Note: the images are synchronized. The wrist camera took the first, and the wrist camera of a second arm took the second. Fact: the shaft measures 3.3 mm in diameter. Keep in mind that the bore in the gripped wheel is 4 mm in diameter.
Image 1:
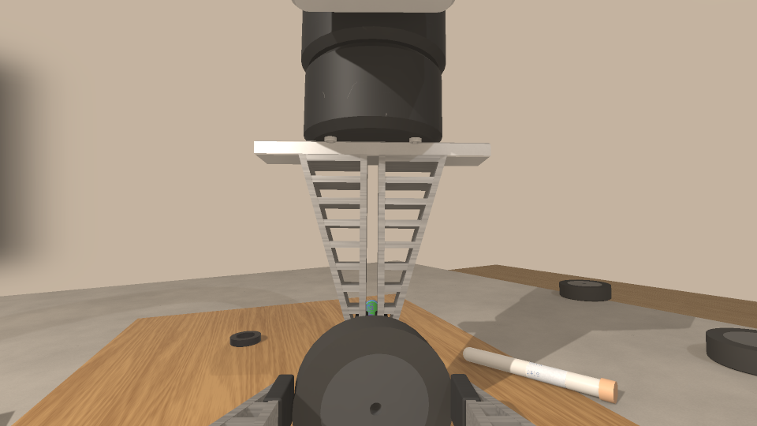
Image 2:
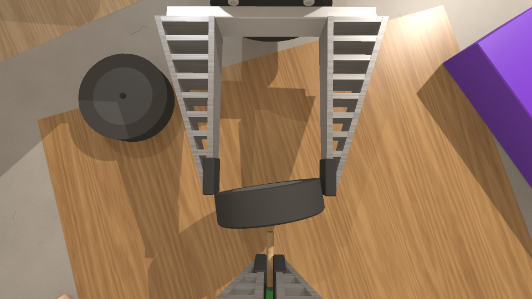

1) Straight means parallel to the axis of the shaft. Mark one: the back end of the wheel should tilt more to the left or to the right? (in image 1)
left
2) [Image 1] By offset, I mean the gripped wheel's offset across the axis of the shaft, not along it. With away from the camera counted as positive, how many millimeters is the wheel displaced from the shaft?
0.9 mm
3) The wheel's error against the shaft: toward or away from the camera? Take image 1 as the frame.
Away
